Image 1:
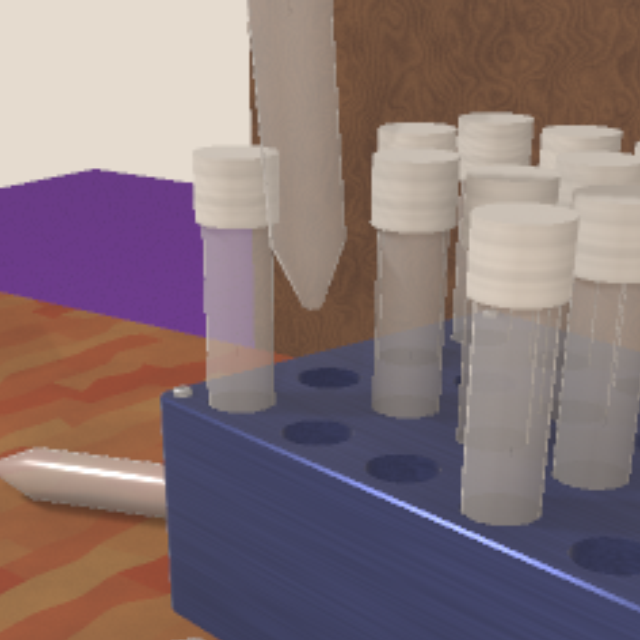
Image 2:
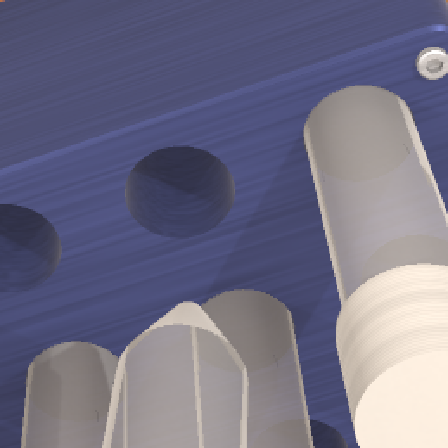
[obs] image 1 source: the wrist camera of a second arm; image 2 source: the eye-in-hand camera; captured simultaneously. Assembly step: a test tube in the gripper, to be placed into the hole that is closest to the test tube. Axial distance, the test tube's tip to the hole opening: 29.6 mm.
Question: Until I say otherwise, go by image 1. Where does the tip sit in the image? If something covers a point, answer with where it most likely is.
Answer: [312, 306]

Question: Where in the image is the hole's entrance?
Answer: [317, 432]

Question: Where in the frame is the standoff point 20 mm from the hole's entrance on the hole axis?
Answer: [317, 348]

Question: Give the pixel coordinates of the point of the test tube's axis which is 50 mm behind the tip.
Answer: [294, 66]

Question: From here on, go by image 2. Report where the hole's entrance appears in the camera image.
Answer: [179, 192]

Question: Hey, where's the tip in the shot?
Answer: [188, 314]

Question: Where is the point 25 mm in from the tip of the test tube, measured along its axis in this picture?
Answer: [176, 436]

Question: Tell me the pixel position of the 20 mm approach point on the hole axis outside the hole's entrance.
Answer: [185, 276]

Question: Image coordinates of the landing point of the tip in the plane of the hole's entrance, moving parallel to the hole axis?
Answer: [180, 186]

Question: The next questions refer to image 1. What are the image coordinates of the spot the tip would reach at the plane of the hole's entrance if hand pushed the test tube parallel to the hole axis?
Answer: [312, 433]

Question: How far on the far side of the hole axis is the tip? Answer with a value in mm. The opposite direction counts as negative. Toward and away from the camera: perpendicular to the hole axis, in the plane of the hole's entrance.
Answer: 0

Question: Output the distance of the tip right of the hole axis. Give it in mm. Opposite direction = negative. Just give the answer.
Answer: -1

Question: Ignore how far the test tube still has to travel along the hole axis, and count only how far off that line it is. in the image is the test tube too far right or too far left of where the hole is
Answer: too far left

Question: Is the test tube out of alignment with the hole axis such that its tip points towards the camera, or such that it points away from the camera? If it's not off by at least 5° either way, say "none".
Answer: away

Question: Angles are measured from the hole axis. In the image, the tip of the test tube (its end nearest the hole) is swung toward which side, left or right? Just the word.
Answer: right

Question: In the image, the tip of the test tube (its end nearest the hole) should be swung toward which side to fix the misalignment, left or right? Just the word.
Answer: left
